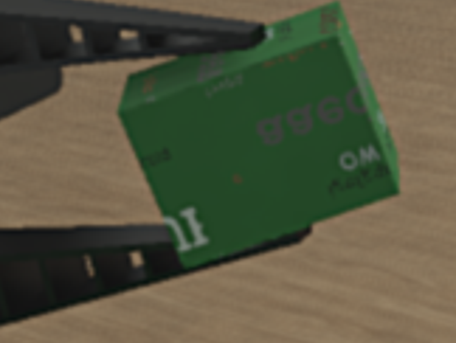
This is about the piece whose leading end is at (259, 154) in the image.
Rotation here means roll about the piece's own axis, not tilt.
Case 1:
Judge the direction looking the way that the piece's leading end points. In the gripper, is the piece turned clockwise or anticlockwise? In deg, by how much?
8° clockwise

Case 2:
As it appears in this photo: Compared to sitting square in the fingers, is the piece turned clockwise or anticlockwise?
anticlockwise

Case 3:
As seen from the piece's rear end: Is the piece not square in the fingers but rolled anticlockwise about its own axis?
no
